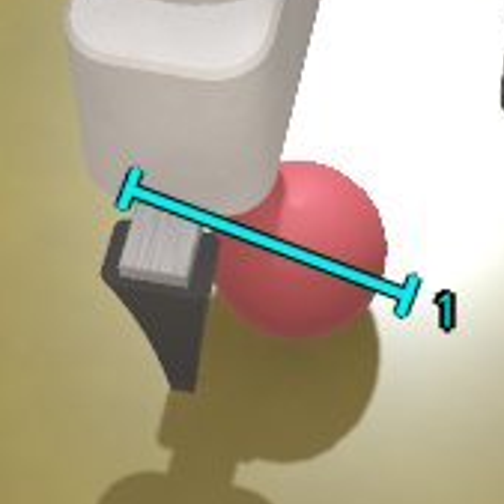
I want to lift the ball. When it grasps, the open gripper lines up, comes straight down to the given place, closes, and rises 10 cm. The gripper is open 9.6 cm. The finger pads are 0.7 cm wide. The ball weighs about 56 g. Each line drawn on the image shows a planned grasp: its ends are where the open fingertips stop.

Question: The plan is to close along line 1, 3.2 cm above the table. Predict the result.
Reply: It's held firmly, and lifts cleanly.
